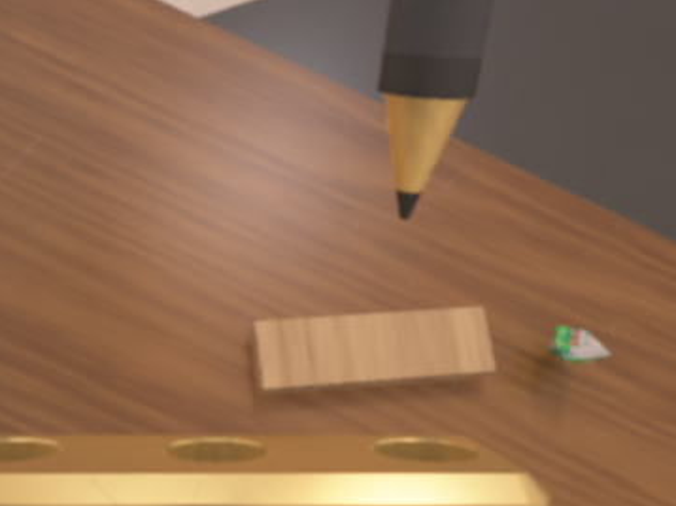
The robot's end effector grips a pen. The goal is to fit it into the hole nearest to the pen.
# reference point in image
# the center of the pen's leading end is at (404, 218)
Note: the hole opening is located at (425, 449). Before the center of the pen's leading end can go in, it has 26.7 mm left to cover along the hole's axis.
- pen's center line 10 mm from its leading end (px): (420, 120)

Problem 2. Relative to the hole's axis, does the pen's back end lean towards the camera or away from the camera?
towards

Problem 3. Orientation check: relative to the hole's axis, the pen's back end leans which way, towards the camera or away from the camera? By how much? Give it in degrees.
19 deg towards

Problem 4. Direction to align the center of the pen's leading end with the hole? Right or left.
right
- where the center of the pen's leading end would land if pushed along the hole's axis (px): (392, 456)

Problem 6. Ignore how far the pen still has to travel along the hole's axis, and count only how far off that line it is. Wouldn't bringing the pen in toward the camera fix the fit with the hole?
No

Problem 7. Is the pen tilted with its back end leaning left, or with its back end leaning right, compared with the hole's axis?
right
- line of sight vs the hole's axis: 78 deg
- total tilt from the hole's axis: 20 deg
